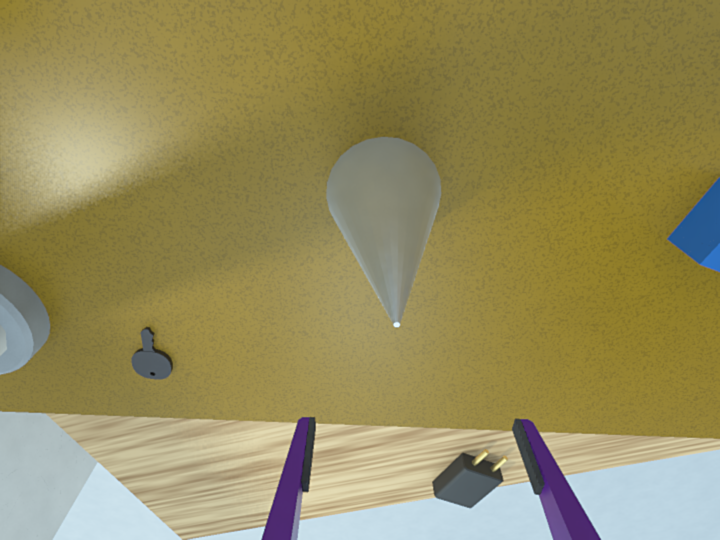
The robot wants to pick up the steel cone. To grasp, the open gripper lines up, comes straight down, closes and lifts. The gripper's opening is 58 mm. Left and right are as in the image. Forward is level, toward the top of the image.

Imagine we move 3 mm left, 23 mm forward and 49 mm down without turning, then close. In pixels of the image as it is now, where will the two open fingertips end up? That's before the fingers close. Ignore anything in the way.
[317, 268] and [476, 269]

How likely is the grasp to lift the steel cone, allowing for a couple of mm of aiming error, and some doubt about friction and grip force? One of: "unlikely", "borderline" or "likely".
unlikely

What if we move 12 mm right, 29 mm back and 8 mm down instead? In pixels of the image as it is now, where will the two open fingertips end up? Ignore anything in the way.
[357, 456] and [524, 458]

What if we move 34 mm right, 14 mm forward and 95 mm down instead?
[406, 233] and [530, 233]

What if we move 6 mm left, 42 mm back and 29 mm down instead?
[314, 429] and [457, 430]
